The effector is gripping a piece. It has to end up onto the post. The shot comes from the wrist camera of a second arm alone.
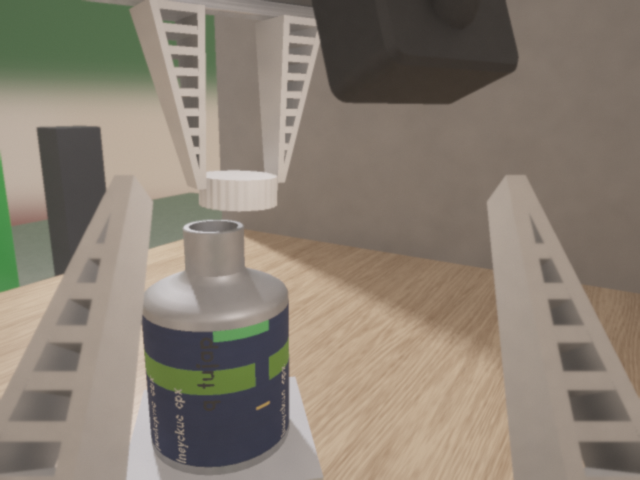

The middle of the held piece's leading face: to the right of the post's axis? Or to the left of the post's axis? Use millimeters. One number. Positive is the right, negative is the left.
11
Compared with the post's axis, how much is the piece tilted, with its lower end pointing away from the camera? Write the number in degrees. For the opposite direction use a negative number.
0
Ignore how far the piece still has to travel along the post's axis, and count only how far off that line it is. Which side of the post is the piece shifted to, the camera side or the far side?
The camera side, 5 mm.
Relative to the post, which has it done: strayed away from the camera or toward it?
toward
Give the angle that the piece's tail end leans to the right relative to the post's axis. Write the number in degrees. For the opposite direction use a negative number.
2
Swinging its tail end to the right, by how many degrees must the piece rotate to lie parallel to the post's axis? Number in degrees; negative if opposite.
-2
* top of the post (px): (213, 226)
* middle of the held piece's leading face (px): (238, 203)
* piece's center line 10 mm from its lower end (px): (238, 180)
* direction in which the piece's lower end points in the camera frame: [-0.04, 0.97, 0.23]
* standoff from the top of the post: 10 mm
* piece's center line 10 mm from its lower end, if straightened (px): (237, 180)
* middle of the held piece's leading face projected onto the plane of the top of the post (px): (239, 227)
